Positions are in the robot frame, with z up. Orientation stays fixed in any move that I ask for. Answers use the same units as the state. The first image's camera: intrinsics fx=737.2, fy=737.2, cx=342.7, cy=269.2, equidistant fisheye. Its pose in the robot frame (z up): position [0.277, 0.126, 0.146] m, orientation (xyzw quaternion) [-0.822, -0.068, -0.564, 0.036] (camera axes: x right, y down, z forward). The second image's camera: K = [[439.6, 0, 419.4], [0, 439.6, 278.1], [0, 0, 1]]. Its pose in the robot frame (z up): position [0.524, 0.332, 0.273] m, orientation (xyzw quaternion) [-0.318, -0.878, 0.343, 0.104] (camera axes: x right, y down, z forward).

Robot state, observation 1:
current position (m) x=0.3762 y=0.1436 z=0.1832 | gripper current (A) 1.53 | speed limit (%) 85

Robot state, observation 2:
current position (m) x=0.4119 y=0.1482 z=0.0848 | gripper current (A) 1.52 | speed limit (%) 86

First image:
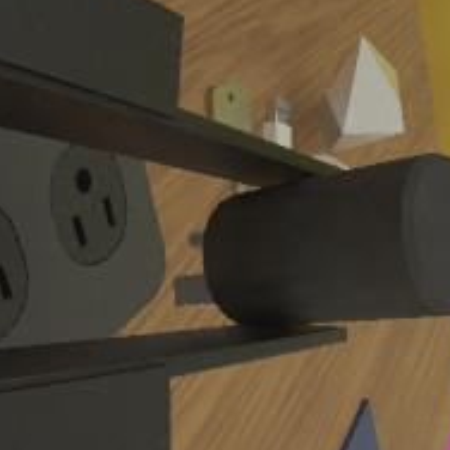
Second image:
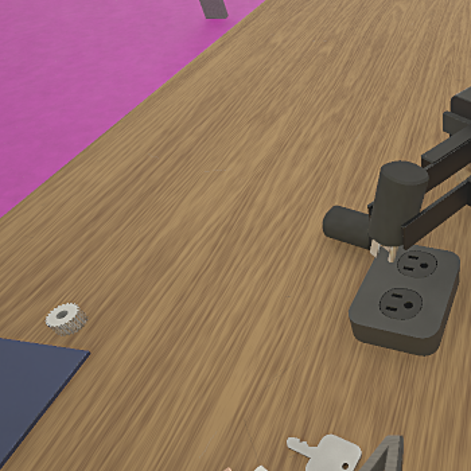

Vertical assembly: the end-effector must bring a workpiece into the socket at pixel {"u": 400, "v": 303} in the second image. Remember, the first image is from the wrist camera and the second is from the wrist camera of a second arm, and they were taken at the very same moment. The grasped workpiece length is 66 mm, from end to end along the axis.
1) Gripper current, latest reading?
1.52 A
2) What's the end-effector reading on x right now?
0.4119 m
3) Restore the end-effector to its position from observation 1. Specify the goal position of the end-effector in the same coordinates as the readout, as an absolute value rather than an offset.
x=0.3762 y=0.1436 z=0.1832
